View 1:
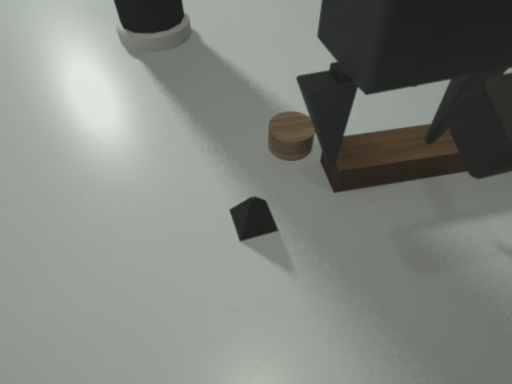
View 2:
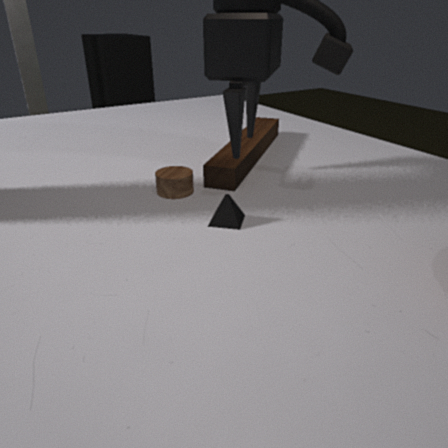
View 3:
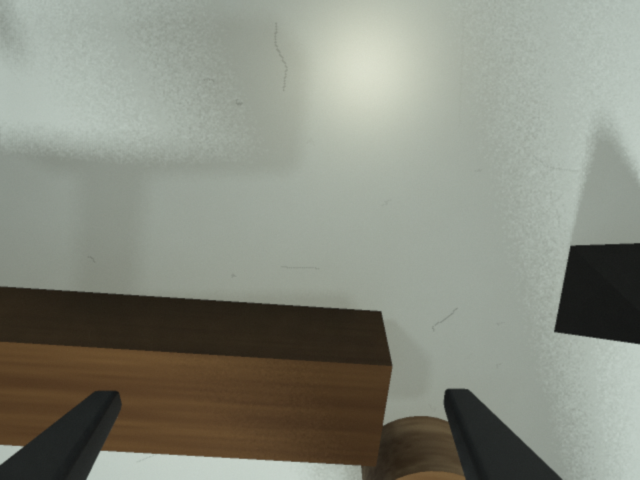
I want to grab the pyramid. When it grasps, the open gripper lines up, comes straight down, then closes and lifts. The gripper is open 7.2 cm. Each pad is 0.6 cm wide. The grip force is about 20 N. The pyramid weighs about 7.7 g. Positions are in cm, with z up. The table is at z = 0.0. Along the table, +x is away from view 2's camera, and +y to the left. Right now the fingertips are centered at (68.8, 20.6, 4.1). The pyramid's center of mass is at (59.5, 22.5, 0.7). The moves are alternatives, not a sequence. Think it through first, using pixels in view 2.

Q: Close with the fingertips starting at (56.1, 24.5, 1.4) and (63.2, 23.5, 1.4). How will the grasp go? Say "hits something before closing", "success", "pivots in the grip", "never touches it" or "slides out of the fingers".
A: Open fingertips: (202, 224) and (216, 190)
Their height above the table: 1.4 cm
Way in: clear.
Between the pads: nothing. They close 0.4 cm to the side of it.
Answer: never touches it

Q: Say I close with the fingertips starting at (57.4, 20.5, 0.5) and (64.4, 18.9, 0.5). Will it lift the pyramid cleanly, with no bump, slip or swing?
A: Open fingertips: (250, 226) and (262, 193)
Their height above the table: 0.5 cm
Way in: clear.
Between the pads: nothing. They close 0.8 cm to the side of it.
Answer: No
